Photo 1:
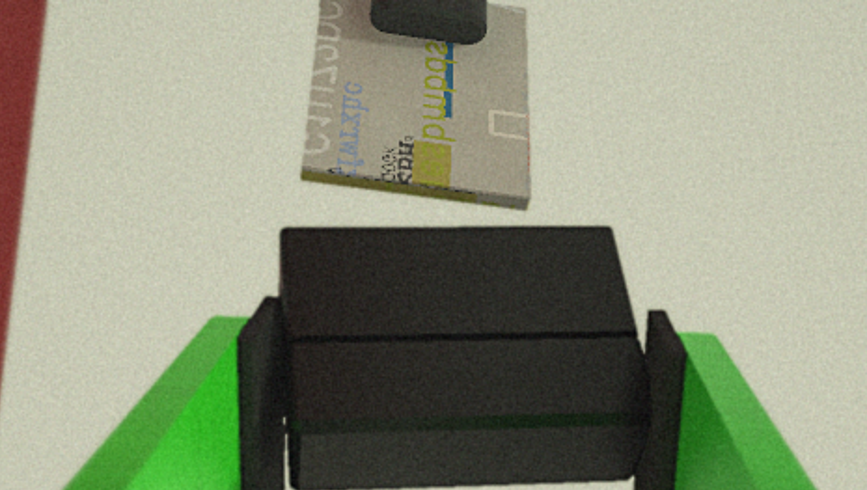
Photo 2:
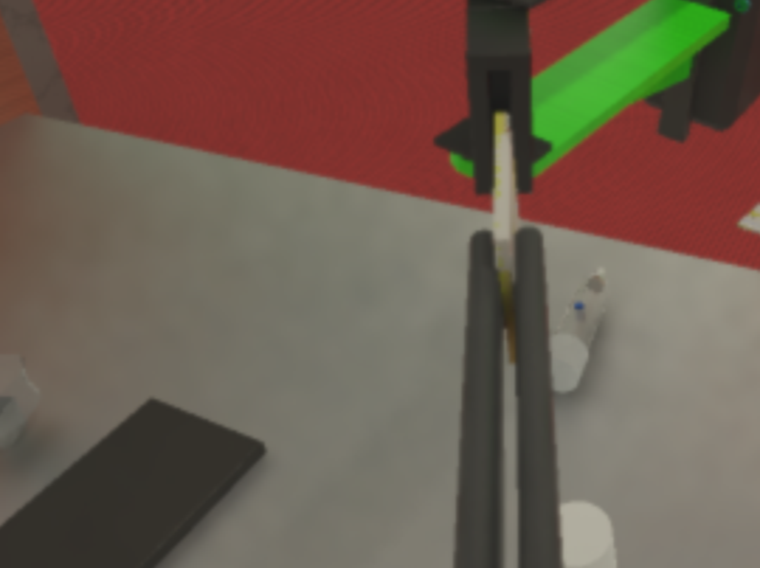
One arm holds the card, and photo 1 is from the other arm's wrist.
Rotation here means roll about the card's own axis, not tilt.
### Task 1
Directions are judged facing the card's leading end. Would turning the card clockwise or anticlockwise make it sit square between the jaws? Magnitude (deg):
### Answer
0°
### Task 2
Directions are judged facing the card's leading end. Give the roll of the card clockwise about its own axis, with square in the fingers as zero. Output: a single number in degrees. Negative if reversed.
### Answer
0
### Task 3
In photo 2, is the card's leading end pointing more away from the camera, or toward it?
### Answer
Away
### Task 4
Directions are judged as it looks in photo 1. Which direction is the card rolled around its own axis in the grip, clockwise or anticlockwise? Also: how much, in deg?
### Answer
0°
